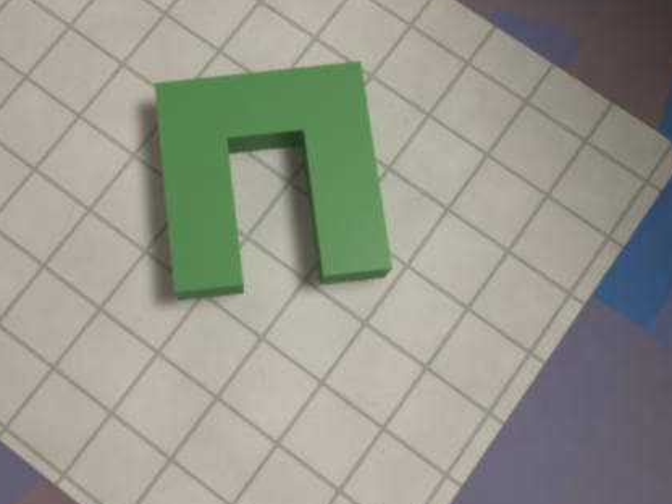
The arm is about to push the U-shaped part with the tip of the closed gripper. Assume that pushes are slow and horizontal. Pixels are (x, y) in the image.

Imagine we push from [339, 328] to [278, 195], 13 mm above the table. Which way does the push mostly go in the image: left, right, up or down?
up

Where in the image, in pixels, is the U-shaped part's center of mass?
[268, 170]

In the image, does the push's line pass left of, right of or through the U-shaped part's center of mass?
Through it

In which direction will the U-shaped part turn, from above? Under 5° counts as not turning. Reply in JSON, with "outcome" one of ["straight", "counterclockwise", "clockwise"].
{"outcome": "straight"}
